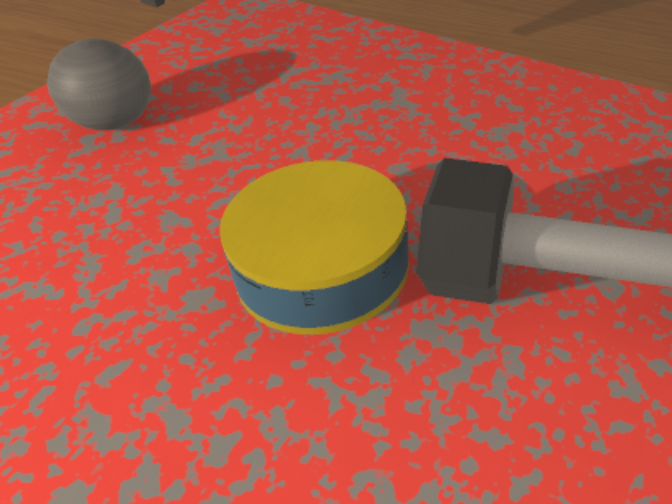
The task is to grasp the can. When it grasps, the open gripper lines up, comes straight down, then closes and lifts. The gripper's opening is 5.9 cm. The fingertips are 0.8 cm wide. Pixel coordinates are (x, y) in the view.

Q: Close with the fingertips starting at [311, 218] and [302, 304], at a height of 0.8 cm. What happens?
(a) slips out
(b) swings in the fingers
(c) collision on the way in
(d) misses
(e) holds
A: c
